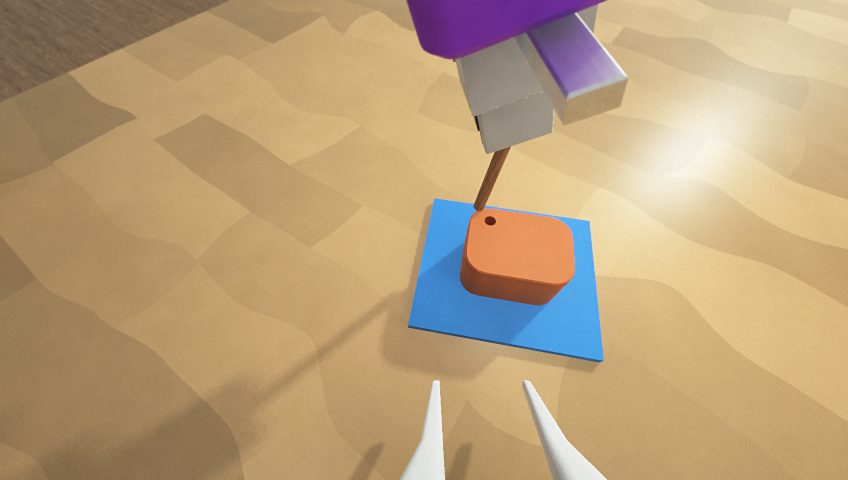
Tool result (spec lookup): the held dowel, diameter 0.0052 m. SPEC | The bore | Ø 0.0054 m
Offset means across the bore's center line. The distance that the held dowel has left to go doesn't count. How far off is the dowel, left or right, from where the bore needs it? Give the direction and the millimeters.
7.1 mm left

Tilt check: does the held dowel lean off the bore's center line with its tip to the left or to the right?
Left

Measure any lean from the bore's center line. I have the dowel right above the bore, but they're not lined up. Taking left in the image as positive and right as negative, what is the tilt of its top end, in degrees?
-6°

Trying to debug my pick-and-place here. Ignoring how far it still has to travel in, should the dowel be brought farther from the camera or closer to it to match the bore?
Closer

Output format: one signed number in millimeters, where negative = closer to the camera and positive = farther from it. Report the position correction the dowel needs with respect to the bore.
-5.3

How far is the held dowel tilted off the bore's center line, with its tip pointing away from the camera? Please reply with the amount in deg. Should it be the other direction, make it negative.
-6

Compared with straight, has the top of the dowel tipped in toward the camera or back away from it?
It has tipped 6 degrees back away from the camera.
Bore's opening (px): (490, 220)
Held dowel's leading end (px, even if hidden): (478, 207)
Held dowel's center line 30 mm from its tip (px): (498, 159)
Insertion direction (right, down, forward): [-0.01, 0.51, 0.86]
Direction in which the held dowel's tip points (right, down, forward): [-0.14, 0.57, 0.81]
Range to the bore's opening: 15.4 cm
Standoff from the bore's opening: 0.5 mm
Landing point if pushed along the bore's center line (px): (478, 208)
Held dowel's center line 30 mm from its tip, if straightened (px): (489, 162)
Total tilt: 9 deg
